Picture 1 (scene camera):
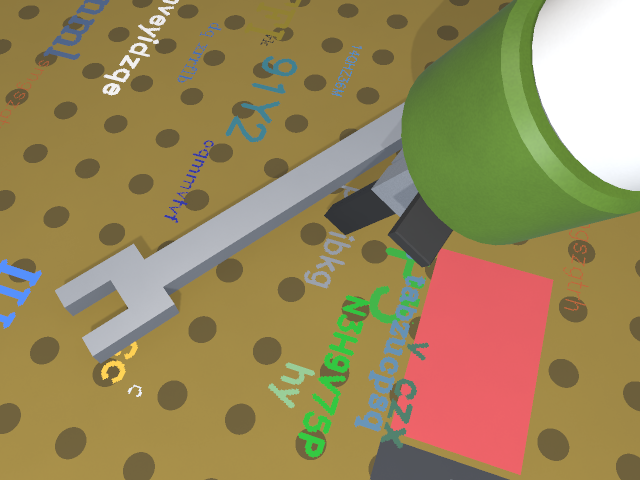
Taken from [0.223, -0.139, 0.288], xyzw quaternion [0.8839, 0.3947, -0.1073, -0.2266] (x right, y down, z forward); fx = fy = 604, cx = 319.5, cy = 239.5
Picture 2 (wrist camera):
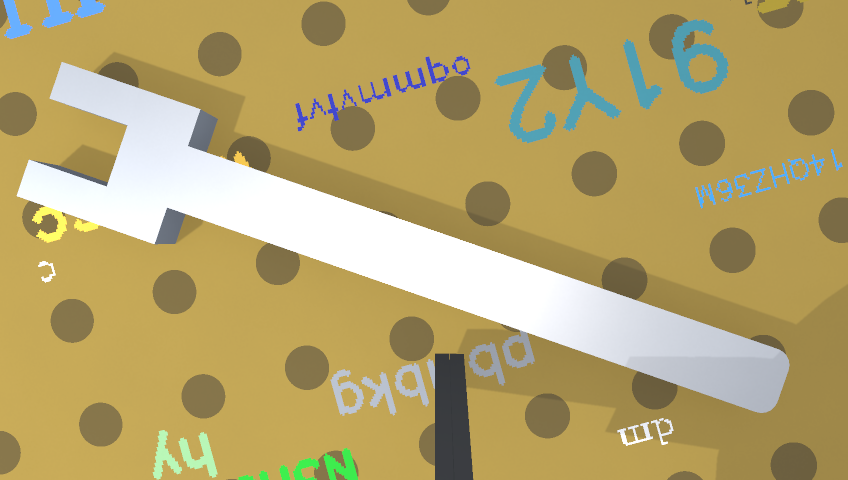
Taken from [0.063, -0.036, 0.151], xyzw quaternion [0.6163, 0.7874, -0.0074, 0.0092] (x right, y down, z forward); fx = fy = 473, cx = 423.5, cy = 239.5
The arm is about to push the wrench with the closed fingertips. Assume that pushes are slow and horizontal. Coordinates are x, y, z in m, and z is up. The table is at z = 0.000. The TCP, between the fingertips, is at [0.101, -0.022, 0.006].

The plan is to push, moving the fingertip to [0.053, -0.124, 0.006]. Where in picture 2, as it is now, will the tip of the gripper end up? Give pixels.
[167, 140]

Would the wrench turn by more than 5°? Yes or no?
Yes

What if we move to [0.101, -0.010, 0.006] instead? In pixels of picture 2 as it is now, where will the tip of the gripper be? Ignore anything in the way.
[485, 380]

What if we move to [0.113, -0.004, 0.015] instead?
[500, 433]
